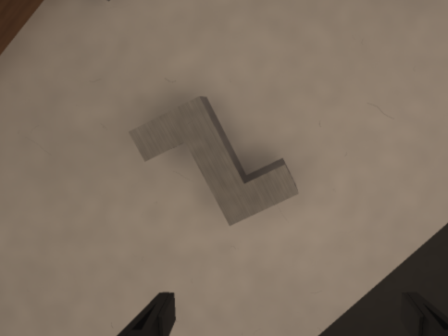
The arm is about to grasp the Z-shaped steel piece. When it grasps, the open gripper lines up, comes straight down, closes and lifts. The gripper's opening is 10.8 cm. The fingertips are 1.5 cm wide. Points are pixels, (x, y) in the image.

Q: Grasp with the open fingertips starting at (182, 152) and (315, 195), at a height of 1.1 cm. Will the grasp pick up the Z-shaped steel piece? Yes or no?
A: No
